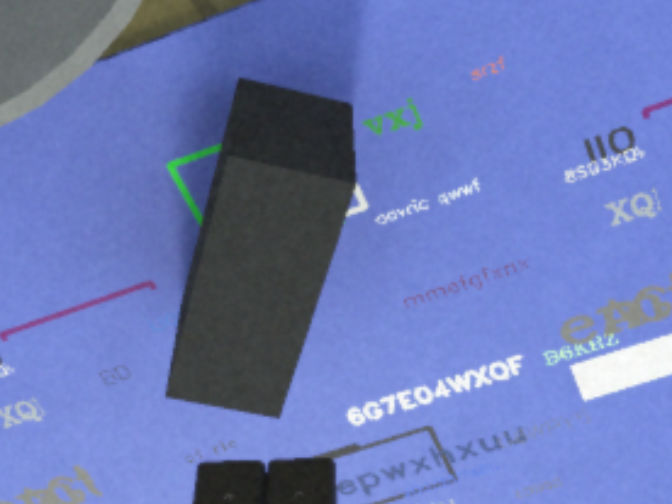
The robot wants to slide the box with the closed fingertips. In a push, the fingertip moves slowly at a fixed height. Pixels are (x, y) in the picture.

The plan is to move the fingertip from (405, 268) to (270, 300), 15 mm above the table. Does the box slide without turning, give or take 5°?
No.

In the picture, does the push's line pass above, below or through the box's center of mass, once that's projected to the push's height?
Below it

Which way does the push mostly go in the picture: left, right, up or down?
left
